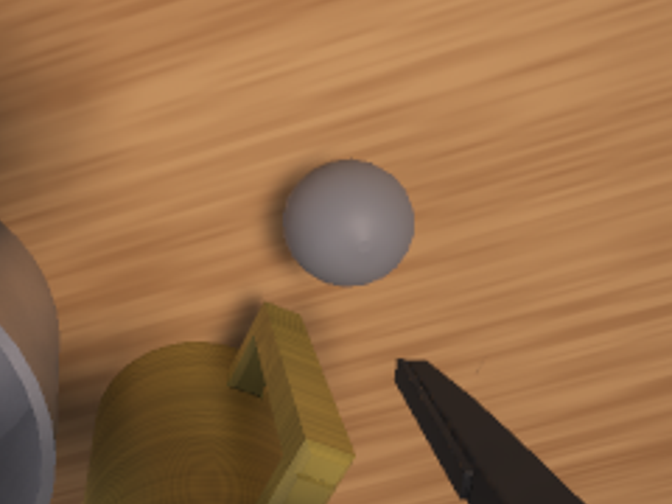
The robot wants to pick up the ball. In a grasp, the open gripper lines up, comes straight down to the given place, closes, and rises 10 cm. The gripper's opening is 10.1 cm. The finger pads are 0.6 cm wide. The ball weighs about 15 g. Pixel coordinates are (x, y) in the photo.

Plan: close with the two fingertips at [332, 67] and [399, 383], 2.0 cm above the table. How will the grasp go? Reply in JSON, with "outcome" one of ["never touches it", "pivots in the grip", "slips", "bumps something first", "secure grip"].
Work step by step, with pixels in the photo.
Way in: clear.
The fingers overlap it by 1.7 cm from their tips.
Width at the pads: 3.5 cm
Once gripped, the pads press on it about 15° from head-on.
Weight: about 15 g
Center of mass: [347, 222], 0.5 cm horizontally from the middle of where it's gripped
The pads can hold that.
Answer: {"outcome": "secure grip"}
